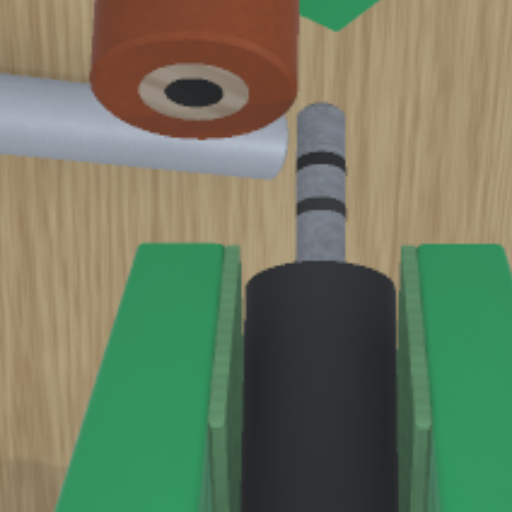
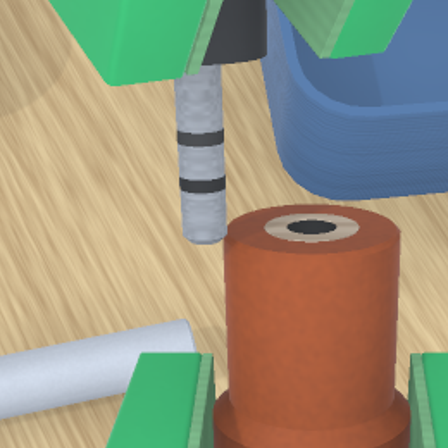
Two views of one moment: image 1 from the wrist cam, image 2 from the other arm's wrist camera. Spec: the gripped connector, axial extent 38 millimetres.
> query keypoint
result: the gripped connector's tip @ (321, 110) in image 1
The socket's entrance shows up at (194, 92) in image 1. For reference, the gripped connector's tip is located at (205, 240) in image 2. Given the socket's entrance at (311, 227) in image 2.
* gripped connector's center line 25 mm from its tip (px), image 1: (319, 445)
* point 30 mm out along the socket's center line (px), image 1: (177, 507)
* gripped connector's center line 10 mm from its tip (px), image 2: (199, 110)
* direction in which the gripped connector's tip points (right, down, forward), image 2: [0.00, 0.89, 0.45]
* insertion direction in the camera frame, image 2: [0.00, 0.89, 0.45]
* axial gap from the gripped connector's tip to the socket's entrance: 0.2 mm
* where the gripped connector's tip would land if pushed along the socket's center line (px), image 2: (205, 242)
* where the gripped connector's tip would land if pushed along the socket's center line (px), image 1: (321, 109)
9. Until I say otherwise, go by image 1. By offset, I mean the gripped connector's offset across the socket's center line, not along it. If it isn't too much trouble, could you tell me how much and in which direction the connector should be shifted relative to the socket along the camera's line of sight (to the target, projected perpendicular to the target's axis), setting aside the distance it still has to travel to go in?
1.9 mm toward the camera
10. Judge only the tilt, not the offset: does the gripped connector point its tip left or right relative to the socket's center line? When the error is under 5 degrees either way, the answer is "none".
none
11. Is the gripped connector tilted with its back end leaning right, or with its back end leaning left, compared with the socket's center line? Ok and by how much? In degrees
0.0 degrees
